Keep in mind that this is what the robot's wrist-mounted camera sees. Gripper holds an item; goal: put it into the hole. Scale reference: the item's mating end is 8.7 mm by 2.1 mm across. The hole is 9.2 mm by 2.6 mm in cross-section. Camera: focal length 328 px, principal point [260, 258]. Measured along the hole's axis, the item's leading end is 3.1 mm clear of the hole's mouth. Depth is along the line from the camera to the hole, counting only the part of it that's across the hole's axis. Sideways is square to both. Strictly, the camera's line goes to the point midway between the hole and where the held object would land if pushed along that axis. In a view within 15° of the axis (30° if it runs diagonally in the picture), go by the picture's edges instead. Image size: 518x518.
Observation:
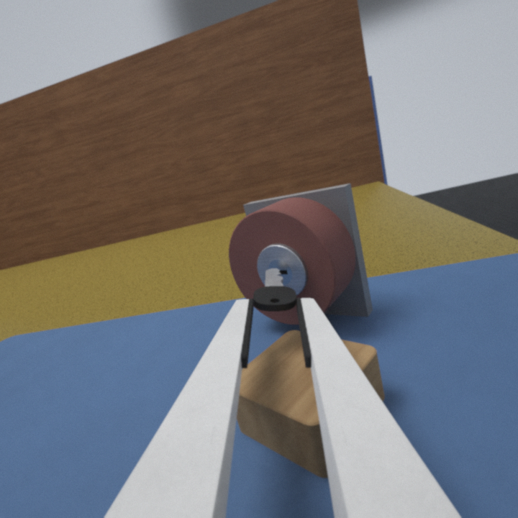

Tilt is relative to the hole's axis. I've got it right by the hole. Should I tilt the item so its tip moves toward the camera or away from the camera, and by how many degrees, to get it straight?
Tip toward the camera, 27.7°
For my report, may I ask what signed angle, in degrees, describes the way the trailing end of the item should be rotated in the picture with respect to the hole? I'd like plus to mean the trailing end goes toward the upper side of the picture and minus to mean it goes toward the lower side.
+17.9°
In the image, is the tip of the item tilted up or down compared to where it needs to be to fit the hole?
up
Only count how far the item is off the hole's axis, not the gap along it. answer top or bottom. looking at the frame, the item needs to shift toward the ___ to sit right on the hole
bottom
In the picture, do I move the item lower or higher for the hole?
Move it lower in the picture.
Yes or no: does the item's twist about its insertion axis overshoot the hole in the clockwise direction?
Yes
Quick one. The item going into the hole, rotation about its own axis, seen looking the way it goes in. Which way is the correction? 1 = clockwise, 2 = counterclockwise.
2
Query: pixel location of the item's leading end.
[274, 270]
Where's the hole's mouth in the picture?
[280, 272]
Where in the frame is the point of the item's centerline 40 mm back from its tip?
[274, 305]
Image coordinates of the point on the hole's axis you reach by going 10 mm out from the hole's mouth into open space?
[270, 279]
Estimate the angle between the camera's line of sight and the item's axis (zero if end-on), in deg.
21.5 deg
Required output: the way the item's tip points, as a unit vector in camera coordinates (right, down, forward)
[0.03, -0.33, 0.94]
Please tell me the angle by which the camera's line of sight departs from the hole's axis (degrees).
39.9 deg
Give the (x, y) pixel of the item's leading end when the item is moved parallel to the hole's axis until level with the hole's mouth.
[277, 267]
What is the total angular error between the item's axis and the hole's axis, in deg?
32.6 deg
